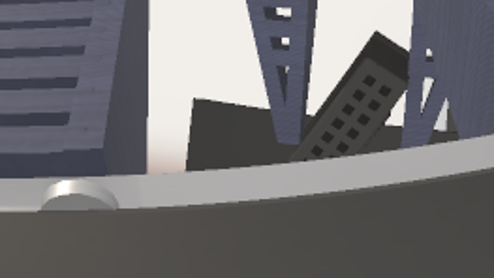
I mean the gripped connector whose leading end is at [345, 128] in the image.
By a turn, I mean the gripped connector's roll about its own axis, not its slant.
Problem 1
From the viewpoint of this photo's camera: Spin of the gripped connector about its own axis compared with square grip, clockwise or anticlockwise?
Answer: clockwise
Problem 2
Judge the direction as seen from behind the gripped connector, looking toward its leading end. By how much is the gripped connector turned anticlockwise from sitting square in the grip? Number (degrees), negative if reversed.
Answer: 30
